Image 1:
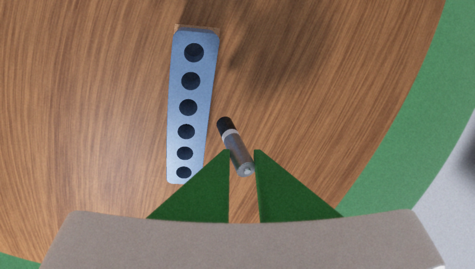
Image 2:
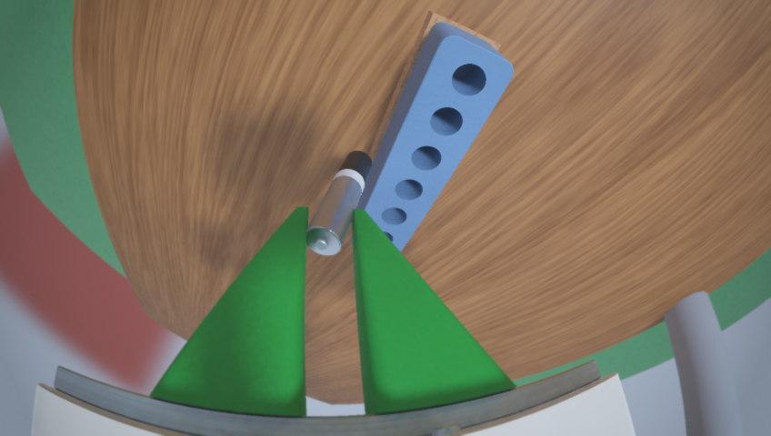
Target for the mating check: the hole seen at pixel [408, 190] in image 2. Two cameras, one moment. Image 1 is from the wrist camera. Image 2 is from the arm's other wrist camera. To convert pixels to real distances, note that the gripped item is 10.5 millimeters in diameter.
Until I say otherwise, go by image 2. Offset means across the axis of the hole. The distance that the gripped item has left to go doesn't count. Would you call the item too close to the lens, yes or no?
Yes
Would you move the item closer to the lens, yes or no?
No
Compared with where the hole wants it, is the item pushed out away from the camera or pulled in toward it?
Pulled in
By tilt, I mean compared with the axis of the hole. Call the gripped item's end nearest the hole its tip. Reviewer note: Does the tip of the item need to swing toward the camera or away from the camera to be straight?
The tip needs to swing 8° toward the camera.
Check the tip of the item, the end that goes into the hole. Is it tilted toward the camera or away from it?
Away from it
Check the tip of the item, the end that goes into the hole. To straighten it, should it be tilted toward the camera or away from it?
Toward the camera
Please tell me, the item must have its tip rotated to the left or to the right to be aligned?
To the left.
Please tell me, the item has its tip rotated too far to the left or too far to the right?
Too far to the right.
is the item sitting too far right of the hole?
no
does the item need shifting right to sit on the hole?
yes
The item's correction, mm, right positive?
20.5 mm
